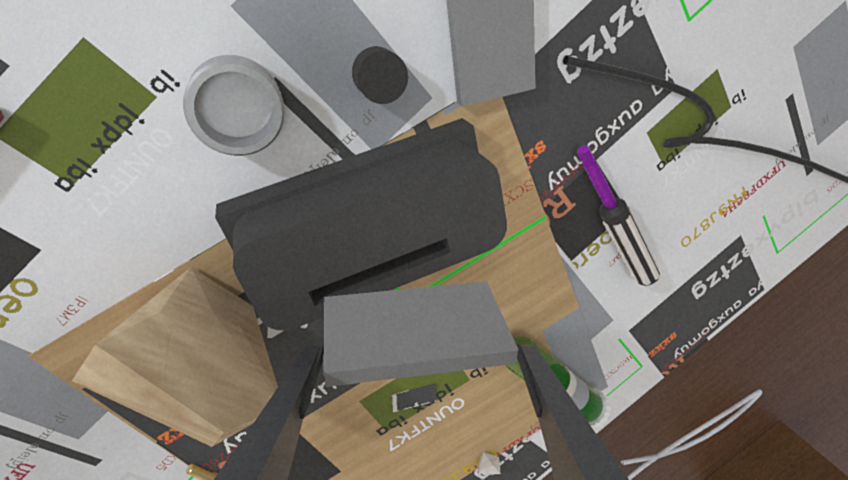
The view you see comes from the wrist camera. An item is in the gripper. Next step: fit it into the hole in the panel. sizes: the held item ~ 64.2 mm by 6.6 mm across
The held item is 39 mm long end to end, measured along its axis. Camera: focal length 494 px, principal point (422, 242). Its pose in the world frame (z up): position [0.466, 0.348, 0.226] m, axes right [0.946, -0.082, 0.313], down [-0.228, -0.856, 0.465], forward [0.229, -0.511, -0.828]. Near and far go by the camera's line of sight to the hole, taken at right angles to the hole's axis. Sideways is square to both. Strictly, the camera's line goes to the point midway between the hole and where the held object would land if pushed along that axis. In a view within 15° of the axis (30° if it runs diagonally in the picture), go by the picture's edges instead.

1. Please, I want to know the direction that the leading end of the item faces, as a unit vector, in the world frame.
[0.16, 0.03, -0.99]
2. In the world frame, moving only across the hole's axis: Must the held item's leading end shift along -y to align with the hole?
Yes
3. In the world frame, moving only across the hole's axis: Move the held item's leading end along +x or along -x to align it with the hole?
-x
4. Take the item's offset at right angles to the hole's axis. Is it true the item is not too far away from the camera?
Yes
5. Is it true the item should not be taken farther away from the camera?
No
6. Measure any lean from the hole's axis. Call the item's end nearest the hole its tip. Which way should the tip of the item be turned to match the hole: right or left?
Left
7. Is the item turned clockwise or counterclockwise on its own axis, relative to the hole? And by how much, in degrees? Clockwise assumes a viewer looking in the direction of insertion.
13° clockwise
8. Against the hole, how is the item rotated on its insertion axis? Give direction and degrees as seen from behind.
Clockwise 13°
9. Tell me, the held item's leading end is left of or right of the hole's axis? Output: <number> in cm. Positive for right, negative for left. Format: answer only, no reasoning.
0.54
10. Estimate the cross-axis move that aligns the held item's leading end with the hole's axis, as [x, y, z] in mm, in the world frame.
[-3.9, -6.0, 0.0]
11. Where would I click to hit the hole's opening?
(381, 271)
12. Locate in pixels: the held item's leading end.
(407, 295)
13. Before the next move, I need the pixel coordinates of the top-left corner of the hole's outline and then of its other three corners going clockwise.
(307, 292), (446, 237), (450, 252), (314, 306)
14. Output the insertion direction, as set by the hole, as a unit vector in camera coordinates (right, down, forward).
[-0.31, -0.46, 0.83]
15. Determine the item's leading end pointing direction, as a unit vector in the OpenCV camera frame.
[-0.16, -0.52, 0.84]
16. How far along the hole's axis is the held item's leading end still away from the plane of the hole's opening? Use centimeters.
2.96 cm
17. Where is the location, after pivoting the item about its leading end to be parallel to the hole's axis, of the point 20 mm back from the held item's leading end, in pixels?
(423, 325)
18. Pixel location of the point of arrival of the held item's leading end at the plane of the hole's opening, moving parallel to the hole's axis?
(388, 258)
